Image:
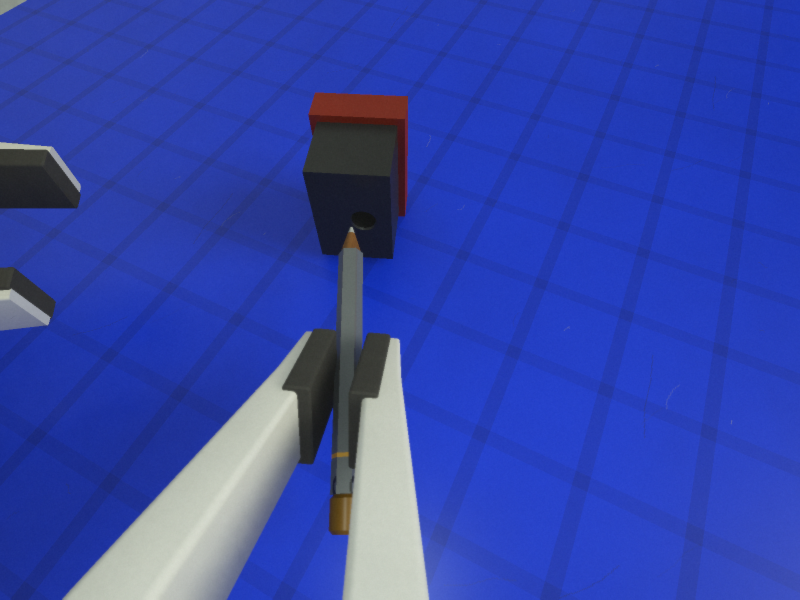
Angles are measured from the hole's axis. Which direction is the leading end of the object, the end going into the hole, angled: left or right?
left
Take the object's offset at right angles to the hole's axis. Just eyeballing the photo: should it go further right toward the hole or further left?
It should go further right.
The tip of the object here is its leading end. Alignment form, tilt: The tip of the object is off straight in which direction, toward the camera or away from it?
The tip is off straight by 4° toward the camera.
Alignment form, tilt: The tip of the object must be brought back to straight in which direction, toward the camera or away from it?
The tip must be brought back 4° away from the camera.
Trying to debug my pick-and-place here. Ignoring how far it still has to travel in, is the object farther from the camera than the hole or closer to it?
Closer
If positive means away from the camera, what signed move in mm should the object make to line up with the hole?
+8.4 mm
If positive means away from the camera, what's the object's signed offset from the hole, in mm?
-8.4 mm
